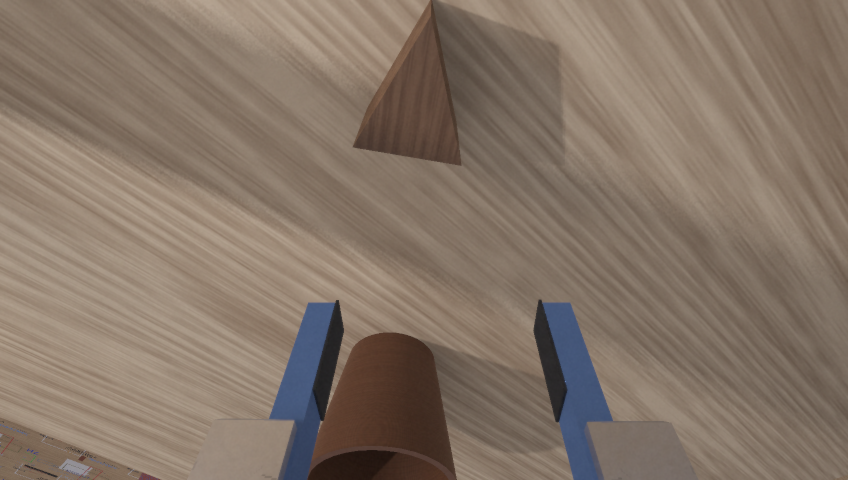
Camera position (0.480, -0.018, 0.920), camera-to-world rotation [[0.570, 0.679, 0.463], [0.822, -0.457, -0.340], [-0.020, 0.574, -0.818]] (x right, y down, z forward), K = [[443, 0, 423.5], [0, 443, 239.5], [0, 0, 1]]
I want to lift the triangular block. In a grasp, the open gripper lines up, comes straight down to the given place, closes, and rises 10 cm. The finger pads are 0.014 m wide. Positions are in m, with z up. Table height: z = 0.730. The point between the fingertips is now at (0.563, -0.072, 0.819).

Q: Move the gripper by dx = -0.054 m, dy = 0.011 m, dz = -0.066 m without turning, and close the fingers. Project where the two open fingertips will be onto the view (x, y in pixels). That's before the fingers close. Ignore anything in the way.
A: (299, 90) and (463, 87)

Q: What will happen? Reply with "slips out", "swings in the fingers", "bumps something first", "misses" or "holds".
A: holds
